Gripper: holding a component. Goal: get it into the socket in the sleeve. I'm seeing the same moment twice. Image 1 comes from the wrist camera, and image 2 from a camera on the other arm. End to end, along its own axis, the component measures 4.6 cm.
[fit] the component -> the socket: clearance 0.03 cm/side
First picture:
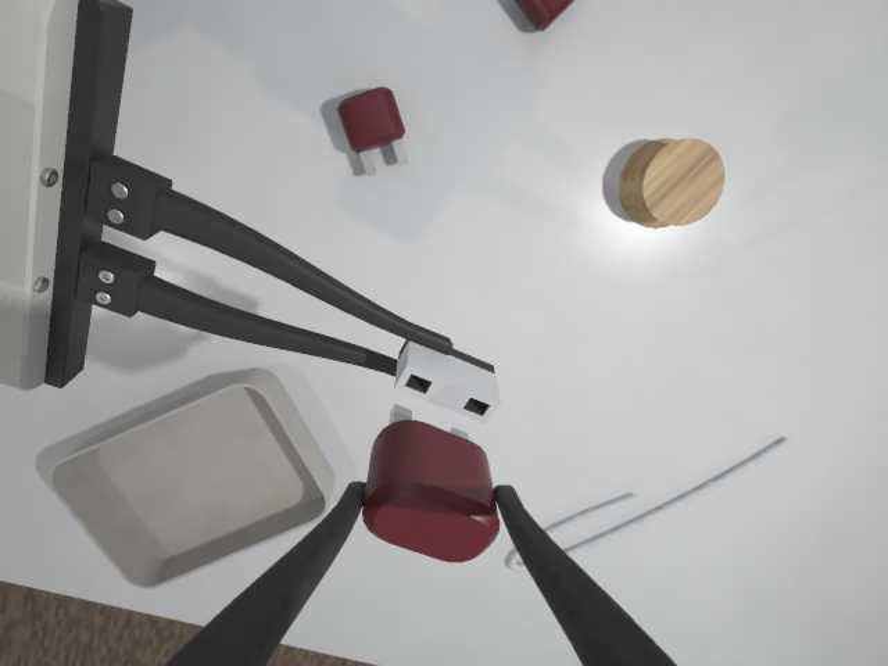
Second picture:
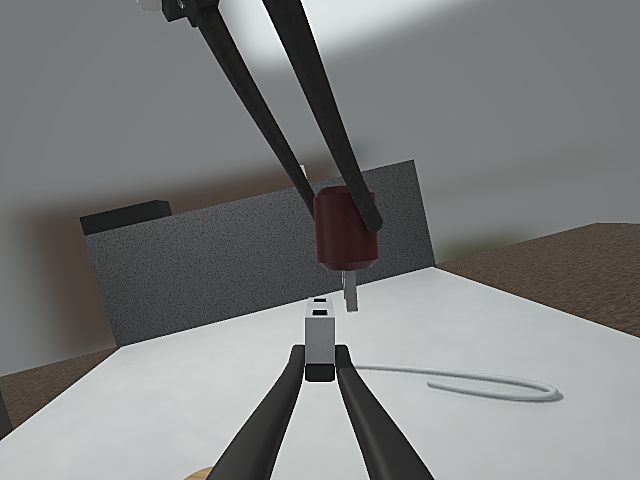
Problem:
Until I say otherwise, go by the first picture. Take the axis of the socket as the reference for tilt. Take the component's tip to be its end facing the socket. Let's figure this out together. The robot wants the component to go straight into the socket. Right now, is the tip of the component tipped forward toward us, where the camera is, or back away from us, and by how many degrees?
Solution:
Back away from us, 4 degrees.
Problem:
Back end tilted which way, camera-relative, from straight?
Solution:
Toward the camera.
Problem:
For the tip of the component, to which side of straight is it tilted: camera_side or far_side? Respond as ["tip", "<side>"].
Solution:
["tip", "far_side"]
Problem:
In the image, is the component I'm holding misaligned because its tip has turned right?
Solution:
No
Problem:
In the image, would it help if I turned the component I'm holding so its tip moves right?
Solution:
Yes
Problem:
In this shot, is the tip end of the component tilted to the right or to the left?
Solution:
It's tilted to the left.
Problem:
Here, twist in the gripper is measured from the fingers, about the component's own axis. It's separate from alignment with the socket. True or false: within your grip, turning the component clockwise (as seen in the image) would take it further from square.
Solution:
True
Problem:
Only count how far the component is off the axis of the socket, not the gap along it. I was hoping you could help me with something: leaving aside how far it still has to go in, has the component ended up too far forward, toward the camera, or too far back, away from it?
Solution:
back
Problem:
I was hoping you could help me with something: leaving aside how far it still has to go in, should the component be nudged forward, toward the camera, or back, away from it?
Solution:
forward
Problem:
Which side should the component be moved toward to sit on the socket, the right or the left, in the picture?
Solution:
right
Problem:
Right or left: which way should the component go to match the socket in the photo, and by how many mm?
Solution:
Right, 6 mm
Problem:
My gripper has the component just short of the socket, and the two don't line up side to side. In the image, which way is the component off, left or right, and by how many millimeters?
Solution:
Left, 6 mm
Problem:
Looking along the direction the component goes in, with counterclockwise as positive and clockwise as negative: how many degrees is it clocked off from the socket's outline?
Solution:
-2°
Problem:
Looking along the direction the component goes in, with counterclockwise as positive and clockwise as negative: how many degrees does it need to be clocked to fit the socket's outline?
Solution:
2°
